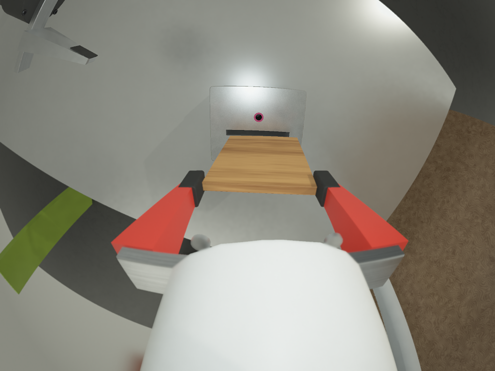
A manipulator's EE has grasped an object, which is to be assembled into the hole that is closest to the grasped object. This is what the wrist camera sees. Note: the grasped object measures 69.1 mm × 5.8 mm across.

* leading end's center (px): (263, 138)
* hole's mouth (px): (257, 133)
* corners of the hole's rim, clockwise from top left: (226, 129), (289, 132), (288, 137), (226, 135)
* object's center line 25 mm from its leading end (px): (262, 147)
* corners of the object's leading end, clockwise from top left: (230, 135), (297, 137), (296, 142), (230, 140)
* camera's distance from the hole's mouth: 21.4 cm
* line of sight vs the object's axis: 18°
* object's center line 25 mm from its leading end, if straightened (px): (265, 145)
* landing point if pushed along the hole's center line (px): (262, 135)
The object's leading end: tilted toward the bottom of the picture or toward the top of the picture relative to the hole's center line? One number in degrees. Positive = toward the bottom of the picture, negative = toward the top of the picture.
-4
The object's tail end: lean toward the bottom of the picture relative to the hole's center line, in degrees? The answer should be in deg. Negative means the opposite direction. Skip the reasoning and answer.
4
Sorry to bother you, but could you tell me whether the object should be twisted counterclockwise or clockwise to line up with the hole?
Clockwise
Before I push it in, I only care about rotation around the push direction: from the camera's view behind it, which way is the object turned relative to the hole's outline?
Counterclockwise
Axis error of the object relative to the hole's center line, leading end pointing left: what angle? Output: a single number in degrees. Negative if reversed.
-6
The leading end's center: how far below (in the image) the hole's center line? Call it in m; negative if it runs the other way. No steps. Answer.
0.0027
